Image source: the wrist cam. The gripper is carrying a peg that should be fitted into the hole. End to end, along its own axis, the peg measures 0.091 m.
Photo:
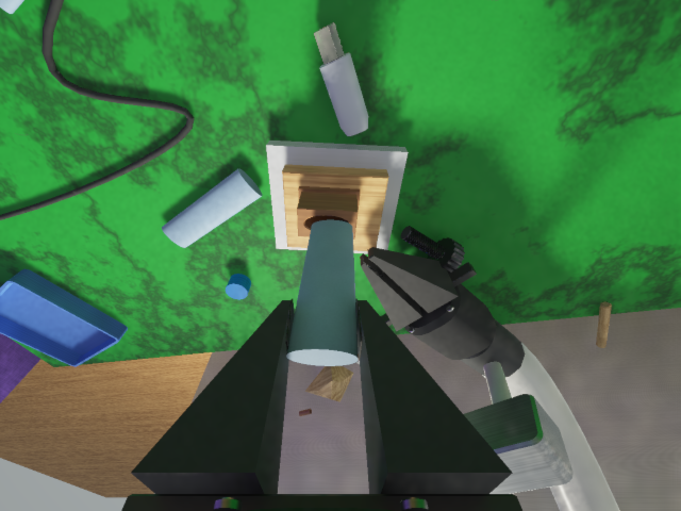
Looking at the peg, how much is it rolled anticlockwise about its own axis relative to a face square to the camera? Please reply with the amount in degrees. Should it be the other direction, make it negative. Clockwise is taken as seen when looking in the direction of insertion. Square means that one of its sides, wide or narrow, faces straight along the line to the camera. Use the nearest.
3

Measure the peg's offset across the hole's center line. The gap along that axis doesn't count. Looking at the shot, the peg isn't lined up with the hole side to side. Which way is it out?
Right

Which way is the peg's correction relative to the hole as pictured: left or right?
Left

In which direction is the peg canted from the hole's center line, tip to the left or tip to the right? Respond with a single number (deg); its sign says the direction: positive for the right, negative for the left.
0

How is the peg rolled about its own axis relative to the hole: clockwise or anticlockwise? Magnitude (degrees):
2° anticlockwise

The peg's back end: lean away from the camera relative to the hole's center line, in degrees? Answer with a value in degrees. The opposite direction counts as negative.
-3

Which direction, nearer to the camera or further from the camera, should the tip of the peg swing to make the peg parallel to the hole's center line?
Nearer
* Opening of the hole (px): (326, 224)
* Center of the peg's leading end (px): (332, 226)
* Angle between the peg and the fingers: 3°
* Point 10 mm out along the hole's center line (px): (325, 233)
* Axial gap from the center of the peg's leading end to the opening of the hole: 1.9 mm
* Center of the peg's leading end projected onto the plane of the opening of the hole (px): (332, 225)
